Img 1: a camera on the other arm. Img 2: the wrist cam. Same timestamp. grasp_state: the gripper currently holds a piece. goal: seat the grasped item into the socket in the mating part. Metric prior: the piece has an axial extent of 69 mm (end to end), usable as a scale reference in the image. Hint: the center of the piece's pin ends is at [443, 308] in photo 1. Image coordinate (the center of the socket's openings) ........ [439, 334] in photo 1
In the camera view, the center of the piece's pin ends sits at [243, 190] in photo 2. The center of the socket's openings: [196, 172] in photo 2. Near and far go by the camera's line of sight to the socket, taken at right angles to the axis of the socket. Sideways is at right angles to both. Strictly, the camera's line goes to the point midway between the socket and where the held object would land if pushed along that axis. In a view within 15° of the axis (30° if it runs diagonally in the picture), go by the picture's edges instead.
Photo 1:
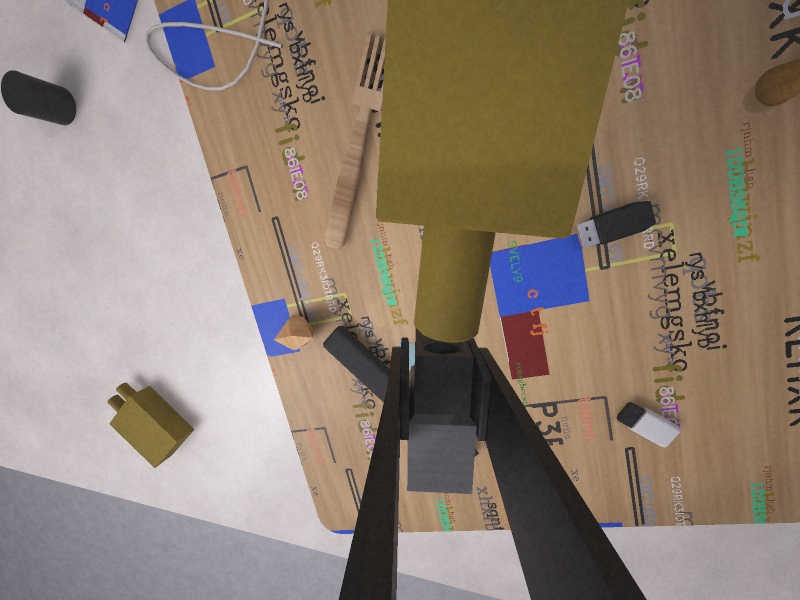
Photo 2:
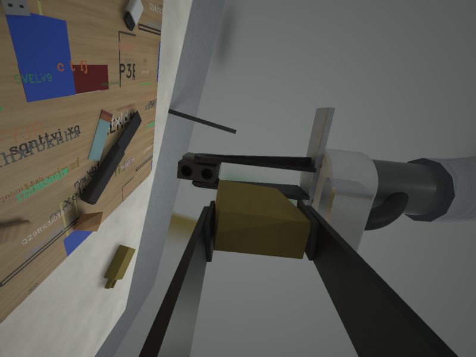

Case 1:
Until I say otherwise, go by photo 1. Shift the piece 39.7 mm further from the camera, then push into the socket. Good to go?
No. Swing the piece's rear end 5° to the left and 5° further from the camera, pivoting on its leading end. Then make that move, and slide it straight in.
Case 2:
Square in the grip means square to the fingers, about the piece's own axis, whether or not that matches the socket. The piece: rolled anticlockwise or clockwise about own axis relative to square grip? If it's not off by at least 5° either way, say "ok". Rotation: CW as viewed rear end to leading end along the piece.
clockwise
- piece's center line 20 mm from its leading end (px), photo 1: [460, 178]
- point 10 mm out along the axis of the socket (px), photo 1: [441, 301]
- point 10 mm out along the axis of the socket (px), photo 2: [193, 176]
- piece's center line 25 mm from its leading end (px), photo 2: [247, 201]
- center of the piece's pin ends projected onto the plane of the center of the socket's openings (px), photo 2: [242, 182]
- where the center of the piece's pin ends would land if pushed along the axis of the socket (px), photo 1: [439, 409]
